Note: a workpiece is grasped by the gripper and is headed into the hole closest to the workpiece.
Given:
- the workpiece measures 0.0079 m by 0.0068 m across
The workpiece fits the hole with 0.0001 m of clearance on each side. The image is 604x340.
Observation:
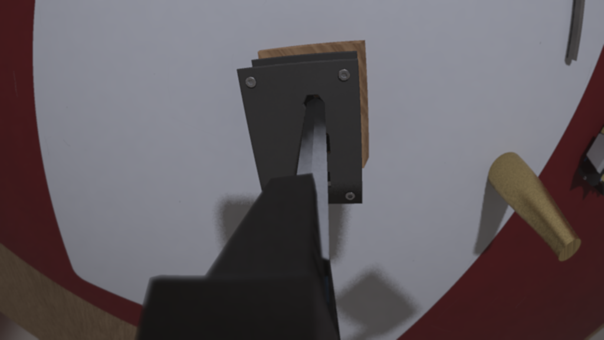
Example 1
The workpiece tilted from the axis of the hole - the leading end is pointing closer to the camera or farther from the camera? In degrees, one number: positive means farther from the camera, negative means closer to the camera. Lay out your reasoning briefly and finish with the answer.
Leading end at (316, 107)
30 mm back along its center line: (314, 139)
If it were straight, that would be at (304, 141)
The difference has a component of 4.9 px closer to the camera
At about 3.01 px/mm, that's 4.9 / 3.01 = 1.6 mm
Its tail end leans asin(1.6 / 30) = 3° that way, so its leading end points farther from the camera
So: +3
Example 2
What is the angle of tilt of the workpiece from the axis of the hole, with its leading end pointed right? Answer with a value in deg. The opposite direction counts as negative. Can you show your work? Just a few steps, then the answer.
Leading end at (316, 107)
30 mm back along its center line: (314, 139)
If it were straight, that would be at (304, 141)
The difference has a component of 8.6 px right
At about 3.39 px/mm, that's 8.6 / 3.39 = 2.5 mm
Its tail end leans asin(2.5 / 30) = 5° that way, so its leading end points left
So: -5
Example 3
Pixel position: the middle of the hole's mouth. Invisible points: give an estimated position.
(313, 104)
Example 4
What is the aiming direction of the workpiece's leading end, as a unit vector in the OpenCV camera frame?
[0.06, -0.49, 0.87]
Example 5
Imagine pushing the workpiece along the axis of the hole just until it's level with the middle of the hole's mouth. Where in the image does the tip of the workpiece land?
(316, 106)
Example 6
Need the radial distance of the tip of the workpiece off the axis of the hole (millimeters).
1.5 mm
